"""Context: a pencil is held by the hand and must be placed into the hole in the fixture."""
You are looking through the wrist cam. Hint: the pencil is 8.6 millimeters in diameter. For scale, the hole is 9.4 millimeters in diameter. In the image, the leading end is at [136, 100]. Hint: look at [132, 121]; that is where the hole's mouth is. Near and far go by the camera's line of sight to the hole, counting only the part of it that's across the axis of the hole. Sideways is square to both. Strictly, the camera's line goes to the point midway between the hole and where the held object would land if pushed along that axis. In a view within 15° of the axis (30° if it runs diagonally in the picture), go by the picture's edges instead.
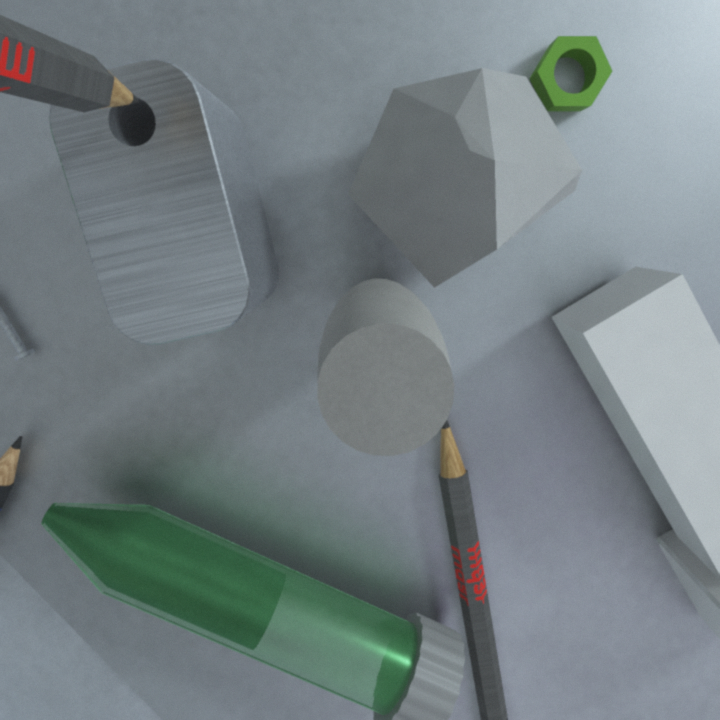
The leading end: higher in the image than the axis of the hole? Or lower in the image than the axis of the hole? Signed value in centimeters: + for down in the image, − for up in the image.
-0.39
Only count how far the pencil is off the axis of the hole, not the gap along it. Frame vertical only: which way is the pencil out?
Toward the top
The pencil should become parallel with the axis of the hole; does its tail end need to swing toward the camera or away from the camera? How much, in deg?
Toward, 1°
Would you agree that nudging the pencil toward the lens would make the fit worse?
Yes
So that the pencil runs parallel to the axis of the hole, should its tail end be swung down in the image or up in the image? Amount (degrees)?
Up, 4°
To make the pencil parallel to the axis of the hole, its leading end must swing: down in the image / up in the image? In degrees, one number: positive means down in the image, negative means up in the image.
4
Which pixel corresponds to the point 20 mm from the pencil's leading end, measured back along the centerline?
[85, 83]
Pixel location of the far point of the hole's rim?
[109, 110]
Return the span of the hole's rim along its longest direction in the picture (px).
51 px
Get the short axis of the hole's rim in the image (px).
46 px
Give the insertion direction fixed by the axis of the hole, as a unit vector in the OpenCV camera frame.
[0.00, -0.21, 0.98]
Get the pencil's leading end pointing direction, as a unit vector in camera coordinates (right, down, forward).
[0.04, -0.27, 0.96]
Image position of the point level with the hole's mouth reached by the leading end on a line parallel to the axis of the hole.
[148, 106]
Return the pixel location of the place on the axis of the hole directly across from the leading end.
[119, 115]
